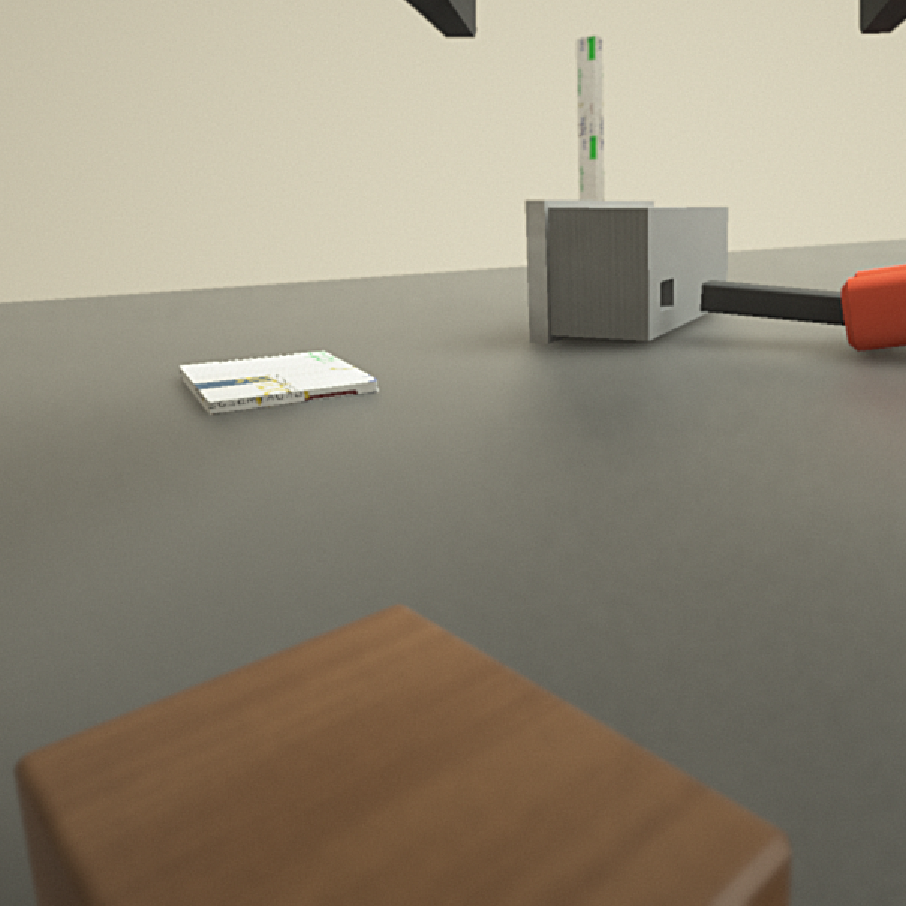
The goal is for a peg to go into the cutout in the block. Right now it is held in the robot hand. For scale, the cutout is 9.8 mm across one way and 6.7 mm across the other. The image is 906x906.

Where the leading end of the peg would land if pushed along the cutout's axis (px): [670, 294]
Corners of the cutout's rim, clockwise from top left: [660, 281], [674, 277], [674, 306], [660, 312]
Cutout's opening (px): [667, 294]
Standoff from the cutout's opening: 8.3 mm

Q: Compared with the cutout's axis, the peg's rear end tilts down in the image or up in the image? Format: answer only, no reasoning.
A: Down

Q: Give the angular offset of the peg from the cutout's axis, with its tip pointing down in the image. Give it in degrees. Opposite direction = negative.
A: -3
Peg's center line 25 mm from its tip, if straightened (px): [819, 299]
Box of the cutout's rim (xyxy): [660, 277, 674, 312]
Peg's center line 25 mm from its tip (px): [819, 306]

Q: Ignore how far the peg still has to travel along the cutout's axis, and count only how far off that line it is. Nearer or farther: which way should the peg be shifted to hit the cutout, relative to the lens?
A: Nearer

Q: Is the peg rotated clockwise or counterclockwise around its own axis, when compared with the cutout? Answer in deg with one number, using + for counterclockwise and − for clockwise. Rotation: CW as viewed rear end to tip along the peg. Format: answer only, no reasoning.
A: 0
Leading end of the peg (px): [706, 295]
